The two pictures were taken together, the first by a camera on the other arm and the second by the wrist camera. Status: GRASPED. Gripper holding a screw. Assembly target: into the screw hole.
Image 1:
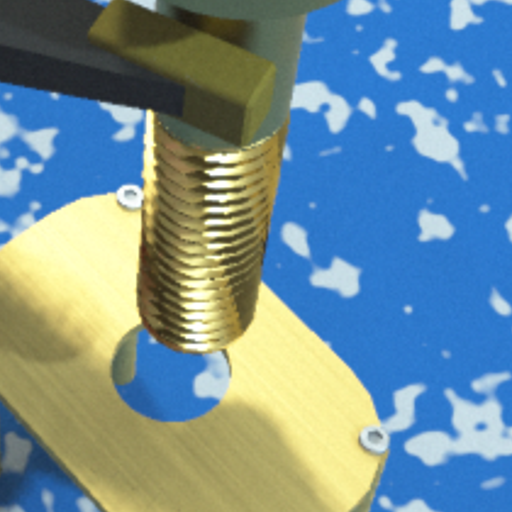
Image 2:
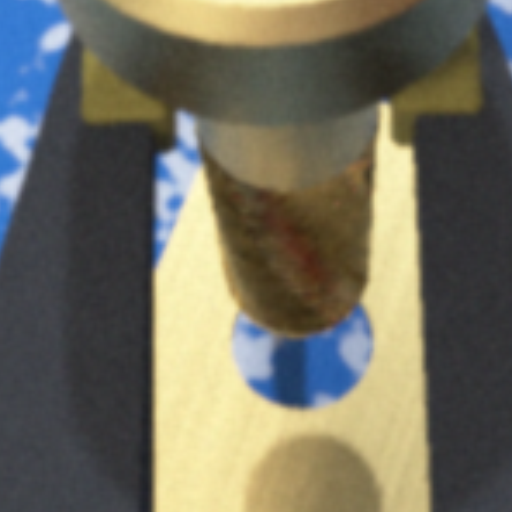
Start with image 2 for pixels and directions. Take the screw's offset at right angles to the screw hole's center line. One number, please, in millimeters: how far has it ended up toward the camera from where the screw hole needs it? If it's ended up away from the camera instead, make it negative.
-2.4 mm

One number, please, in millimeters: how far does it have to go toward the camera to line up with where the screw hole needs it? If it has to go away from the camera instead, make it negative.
+2.4 mm

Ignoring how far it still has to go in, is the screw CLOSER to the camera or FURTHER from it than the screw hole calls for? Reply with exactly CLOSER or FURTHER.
FURTHER
